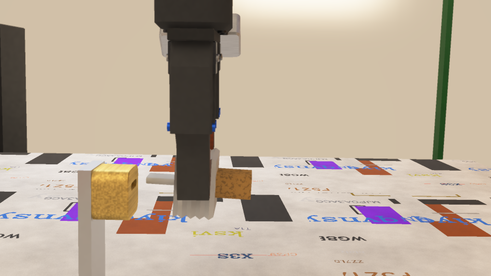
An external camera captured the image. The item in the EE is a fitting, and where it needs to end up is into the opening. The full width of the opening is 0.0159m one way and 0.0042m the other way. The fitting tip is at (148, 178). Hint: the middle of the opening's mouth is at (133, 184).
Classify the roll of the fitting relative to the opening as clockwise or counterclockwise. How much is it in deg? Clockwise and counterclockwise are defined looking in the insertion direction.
Counterclockwise, 1°
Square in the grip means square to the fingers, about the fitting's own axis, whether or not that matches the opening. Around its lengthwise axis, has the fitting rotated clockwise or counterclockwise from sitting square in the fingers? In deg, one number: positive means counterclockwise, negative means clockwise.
0
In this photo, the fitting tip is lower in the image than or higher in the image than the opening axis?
Higher
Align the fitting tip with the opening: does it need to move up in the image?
No
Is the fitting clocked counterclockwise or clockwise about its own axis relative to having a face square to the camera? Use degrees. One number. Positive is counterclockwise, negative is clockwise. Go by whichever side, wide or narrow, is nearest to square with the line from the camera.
13
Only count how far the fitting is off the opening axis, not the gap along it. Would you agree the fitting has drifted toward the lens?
No
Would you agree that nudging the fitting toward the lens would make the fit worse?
No
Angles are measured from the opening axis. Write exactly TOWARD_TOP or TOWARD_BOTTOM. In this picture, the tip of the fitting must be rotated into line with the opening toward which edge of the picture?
TOWARD_BOTTOM
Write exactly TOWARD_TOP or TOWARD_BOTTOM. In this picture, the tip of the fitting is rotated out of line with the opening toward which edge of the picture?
TOWARD_TOP
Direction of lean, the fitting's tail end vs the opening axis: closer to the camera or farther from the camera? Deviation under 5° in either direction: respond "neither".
neither
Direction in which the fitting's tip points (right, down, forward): [-1.00, -0.06, 0.00]
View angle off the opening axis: 80°
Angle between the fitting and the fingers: 93°
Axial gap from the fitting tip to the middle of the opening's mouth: 0.39 cm
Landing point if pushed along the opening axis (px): (141, 177)
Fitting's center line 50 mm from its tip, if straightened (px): (233, 180)
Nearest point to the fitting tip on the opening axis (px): (140, 184)
